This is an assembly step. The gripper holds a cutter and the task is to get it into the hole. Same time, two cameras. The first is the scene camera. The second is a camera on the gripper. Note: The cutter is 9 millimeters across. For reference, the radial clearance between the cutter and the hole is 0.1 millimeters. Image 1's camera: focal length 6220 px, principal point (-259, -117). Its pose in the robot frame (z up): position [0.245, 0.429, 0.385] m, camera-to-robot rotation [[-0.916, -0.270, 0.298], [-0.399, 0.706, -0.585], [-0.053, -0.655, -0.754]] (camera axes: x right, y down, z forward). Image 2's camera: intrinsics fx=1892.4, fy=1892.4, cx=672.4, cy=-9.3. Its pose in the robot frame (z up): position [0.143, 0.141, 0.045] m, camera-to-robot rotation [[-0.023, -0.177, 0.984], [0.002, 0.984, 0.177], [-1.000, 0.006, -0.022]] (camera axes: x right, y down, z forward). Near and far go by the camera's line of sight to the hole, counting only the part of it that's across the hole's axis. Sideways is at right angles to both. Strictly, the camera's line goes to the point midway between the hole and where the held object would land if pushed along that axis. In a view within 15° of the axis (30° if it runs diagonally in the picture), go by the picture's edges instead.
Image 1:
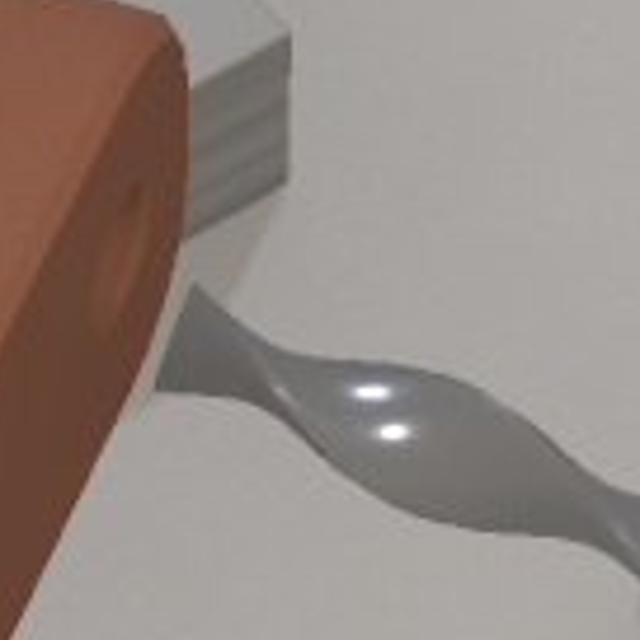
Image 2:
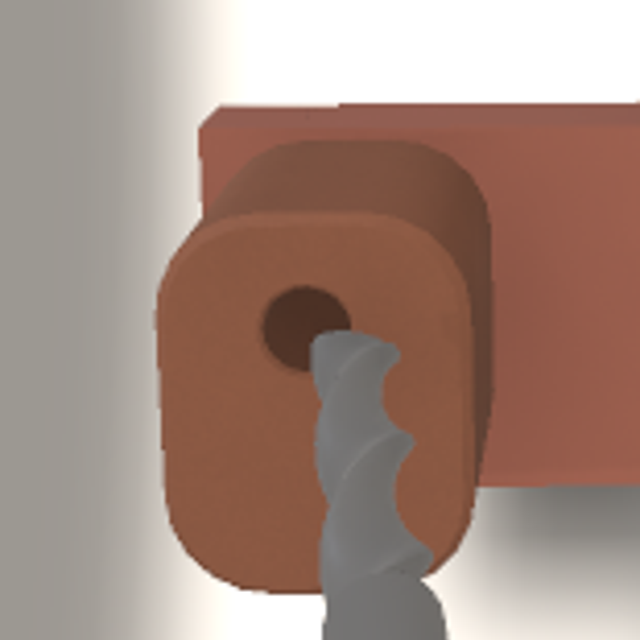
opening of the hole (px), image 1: (121, 256)
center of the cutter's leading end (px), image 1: (173, 337)
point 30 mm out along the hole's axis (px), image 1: (585, 398)
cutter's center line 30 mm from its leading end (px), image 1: (624, 526)
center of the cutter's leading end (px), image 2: (355, 351)
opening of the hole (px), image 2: (306, 331)
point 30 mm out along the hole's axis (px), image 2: (249, 451)
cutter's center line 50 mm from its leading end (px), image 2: (378, 580)
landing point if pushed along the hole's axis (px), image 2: (360, 338)
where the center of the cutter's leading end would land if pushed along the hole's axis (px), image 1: (117, 319)
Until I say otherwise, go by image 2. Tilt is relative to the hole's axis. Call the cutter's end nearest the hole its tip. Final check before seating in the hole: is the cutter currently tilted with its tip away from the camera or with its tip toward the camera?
It is tilted with its tip 4° away from the camera.
